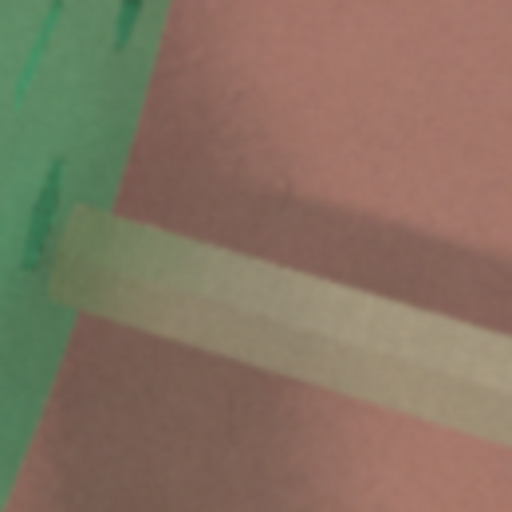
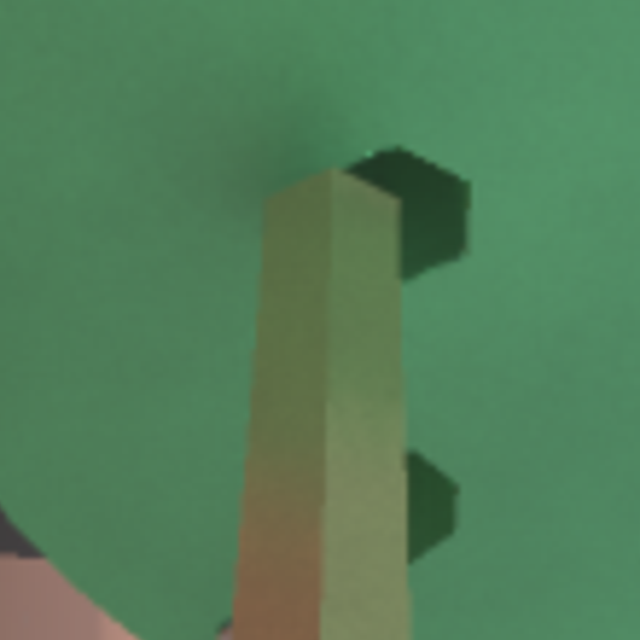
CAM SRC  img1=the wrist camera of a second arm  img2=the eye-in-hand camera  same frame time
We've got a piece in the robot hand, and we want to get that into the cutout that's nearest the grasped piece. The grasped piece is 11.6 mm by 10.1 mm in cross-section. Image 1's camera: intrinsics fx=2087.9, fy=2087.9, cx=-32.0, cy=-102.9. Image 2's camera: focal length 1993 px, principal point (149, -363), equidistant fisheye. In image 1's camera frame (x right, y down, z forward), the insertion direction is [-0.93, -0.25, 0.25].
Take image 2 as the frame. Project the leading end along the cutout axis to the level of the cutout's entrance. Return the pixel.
(331, 212)

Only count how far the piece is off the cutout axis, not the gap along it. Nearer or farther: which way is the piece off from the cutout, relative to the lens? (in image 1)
Farther

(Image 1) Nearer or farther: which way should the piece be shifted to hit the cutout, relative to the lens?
Nearer

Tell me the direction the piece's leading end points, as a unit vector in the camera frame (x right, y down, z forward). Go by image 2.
[0.09, -0.27, 0.96]

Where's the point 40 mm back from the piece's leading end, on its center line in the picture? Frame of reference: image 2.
(322, 576)

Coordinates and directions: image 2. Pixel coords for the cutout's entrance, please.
(392, 219)

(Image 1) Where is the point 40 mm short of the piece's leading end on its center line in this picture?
(448, 371)

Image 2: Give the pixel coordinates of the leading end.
(331, 230)

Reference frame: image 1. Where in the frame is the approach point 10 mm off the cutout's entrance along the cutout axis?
(136, 244)

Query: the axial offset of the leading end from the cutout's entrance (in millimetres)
2.6 mm

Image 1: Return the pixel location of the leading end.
(66, 251)

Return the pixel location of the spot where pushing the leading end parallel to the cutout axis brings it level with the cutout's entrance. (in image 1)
(42, 244)

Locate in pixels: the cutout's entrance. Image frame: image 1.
(43, 215)

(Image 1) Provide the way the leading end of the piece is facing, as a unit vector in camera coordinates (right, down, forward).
[-0.93, -0.25, 0.25]

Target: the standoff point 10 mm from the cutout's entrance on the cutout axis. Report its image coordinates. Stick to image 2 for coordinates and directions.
(394, 290)

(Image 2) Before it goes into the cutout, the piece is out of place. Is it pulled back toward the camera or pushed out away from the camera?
Pulled back
